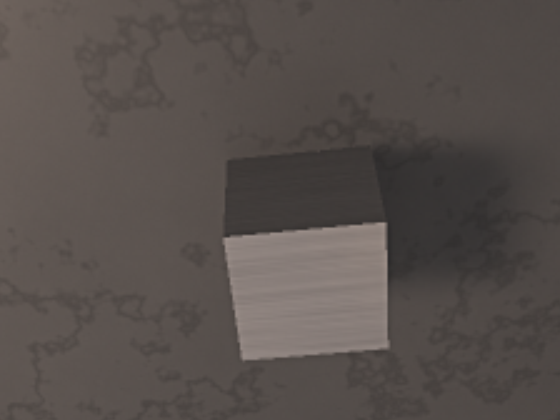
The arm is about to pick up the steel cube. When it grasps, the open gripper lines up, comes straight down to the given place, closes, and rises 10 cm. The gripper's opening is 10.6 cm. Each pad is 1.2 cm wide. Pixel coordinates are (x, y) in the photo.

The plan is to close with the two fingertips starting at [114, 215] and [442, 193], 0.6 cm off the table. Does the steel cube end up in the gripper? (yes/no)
yes
